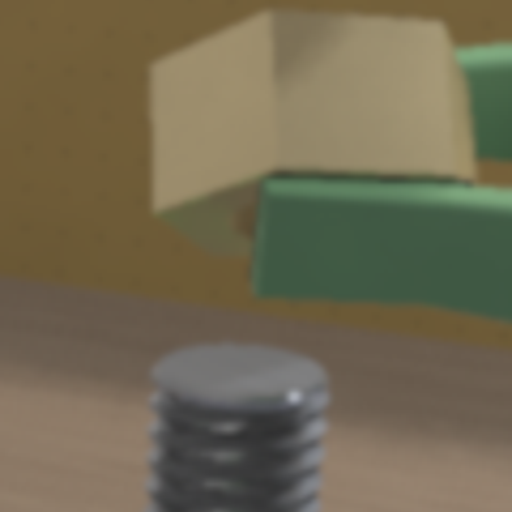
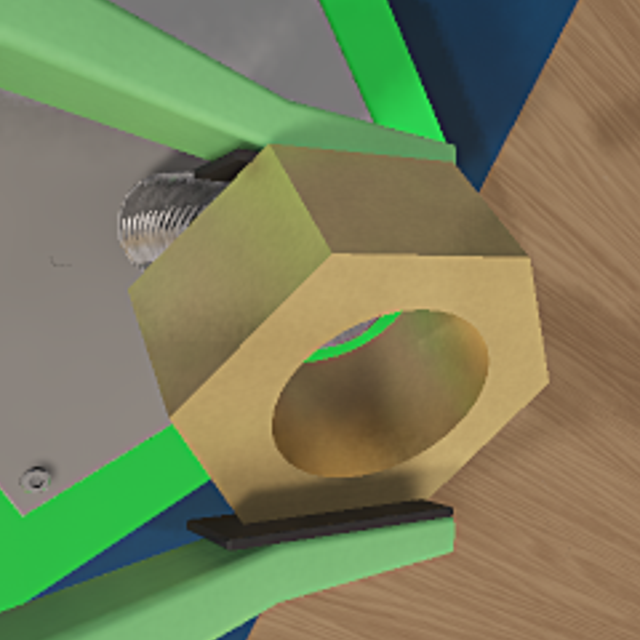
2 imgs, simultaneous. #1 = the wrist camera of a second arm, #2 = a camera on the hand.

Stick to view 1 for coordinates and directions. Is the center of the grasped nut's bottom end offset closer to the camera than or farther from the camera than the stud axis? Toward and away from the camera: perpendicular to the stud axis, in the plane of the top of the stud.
Farther
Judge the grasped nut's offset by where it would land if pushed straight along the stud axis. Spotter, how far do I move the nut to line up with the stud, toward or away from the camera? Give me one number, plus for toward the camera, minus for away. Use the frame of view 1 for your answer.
+1.6 mm
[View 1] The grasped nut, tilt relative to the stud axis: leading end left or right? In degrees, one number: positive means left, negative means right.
-6.6
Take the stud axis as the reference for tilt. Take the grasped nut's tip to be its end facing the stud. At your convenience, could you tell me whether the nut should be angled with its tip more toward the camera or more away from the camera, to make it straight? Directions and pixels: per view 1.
Away
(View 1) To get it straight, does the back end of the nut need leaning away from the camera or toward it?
Toward the camera
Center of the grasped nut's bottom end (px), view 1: (323, 219)
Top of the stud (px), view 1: (241, 369)
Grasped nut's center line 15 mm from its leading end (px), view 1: (316, 111)
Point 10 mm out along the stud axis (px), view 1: (246, 295)
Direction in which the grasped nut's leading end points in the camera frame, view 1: [0.06, 0.95, -0.31]
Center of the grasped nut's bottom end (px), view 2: (326, 286)
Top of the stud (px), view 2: (329, 272)
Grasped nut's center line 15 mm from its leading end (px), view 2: (369, 365)
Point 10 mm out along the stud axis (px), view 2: (359, 281)
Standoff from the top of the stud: 0.0205 m
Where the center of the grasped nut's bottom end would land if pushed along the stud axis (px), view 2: (265, 265)
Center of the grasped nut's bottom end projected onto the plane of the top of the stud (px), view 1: (312, 369)
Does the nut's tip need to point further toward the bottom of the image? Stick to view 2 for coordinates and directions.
Yes
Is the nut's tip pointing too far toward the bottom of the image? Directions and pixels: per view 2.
No
